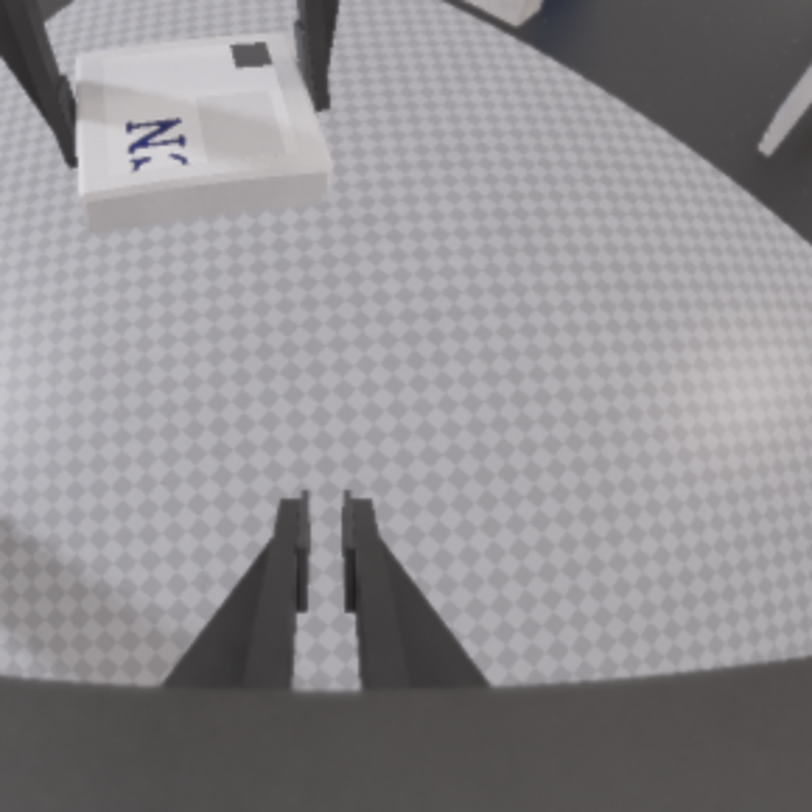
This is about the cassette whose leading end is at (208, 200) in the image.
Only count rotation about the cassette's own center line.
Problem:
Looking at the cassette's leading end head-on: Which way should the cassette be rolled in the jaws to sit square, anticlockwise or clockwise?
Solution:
anticlockwise
